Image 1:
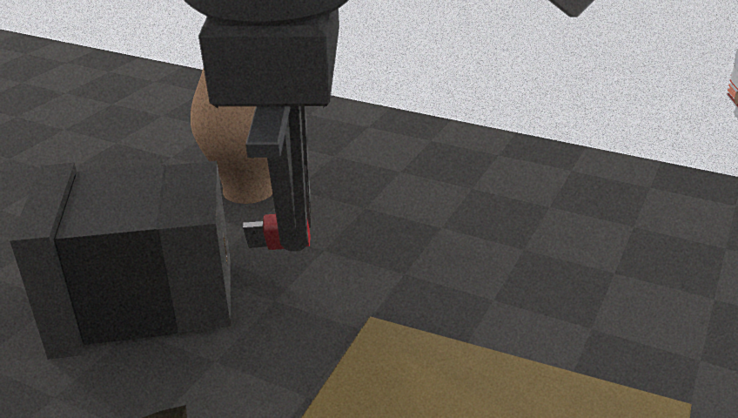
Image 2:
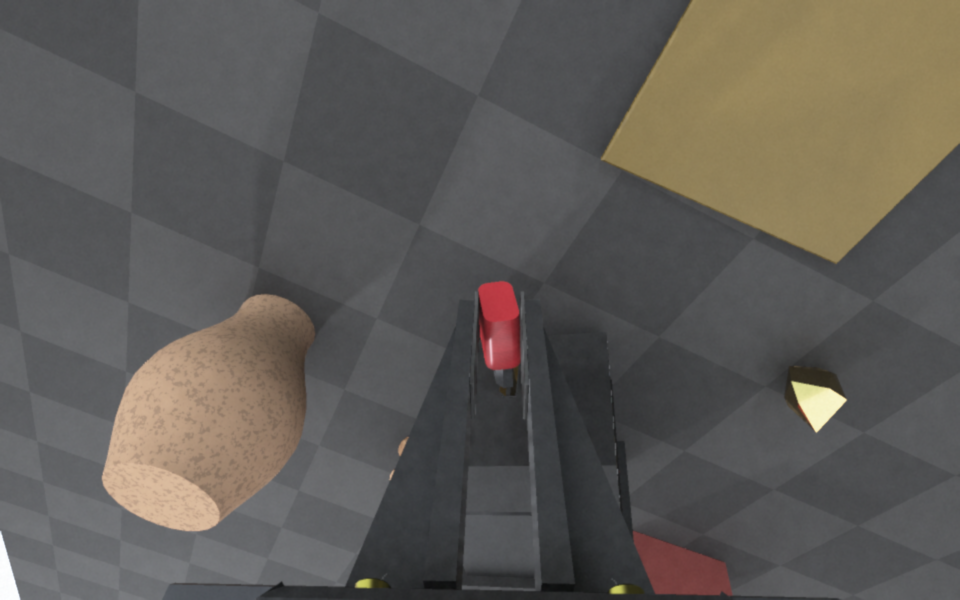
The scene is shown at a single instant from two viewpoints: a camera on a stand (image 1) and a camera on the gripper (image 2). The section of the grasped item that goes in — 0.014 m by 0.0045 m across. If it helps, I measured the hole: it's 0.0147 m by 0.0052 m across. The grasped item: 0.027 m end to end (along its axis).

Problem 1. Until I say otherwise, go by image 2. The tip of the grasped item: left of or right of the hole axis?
left
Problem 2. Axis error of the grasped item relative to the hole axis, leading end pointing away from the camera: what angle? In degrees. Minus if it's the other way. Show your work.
Leading end at (501, 370)
20 mm back along its center line: (499, 320)
If it were straight, that would be at (488, 317)
The difference has a component of 4.9 px towards the camera
At about 2.26 px/mm, that's 4.9 / 2.26 = 2.2 mm
Its rear end leans asin(2.2 / 20) = 6° that way, so its leading end points away from the camera
=> 6
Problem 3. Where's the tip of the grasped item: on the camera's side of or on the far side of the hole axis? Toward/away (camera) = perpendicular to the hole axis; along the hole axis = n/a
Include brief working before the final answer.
Image 2: leading end at (501, 370), hole at (509, 378)
Image 1: leading end at (246, 234), hole at (225, 247)
Let g be the gap along the axis, d the offset away from image 2's camera, and s the offset to the right in image 2
s ≈ -1.8 mm
In image 2 it looks 3.0 mm out along the axis: 0.72 g + 0.7 d + 0.01 s = 3.0
In image 1 it looks 9.4 mm out along the axis: 1.0 g + 0.05 d - 0.04 s = 9.4
Solving: g = 9.6 mm, d = -5.6 mm
=> camera's side
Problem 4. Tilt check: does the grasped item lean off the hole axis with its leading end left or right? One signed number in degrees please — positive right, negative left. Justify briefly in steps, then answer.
Leading end at (501, 370)
20 mm back along its center line: (499, 320)
If it were straight, that would be at (488, 317)
The difference has a component of 9.8 px right
At about 3.68 px/mm, that's 9.8 / 3.68 = 2.7 mm
Its rear end leans asin(2.7 / 20) = 8° that way, so its leading end points left
=> -8
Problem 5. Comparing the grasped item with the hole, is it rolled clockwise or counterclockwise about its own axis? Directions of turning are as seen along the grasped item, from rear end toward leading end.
counterclockwise
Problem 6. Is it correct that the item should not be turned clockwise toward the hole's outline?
No
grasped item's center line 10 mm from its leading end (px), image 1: (268, 232)
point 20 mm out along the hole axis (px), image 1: (270, 243)
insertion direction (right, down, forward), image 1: [-0.99, 0.10, -0.13]
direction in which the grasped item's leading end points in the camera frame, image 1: [-1.00, 0.07, 0.04]
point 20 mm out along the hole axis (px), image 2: (497, 330)
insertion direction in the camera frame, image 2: [0.20, 0.79, 0.58]
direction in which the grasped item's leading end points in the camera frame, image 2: [0.05, 0.75, 0.66]
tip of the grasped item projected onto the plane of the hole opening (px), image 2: (506, 392)
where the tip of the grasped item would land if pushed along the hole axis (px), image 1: (223, 236)
